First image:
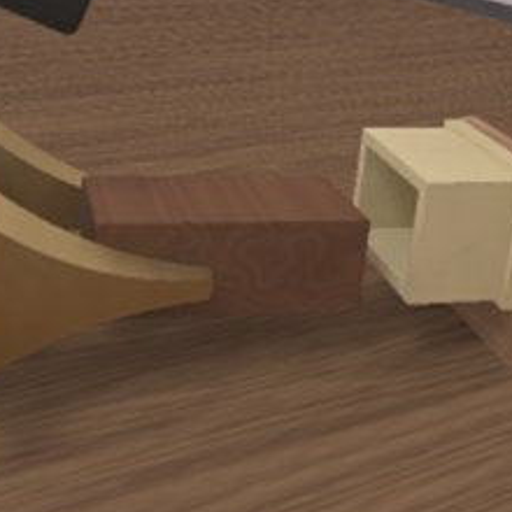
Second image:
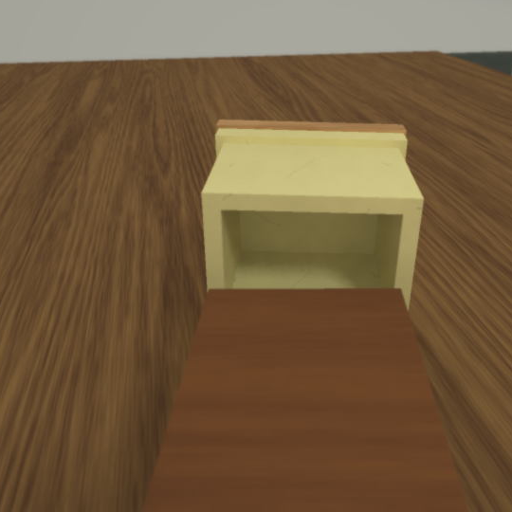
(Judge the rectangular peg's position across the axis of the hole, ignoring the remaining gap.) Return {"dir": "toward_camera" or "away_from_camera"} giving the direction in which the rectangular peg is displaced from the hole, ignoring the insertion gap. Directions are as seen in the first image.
{"dir": "away_from_camera"}
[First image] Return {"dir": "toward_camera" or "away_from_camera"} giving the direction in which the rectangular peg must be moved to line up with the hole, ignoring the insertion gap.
{"dir": "toward_camera"}
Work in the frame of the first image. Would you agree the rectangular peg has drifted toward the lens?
No
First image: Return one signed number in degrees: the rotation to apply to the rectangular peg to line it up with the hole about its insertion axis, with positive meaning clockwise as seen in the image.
2
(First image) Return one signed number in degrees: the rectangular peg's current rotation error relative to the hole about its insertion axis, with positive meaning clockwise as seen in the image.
-2
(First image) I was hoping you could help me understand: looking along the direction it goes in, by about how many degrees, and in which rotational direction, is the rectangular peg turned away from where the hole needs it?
2° counterclockwise
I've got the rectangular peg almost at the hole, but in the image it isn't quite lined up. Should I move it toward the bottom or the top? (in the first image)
top
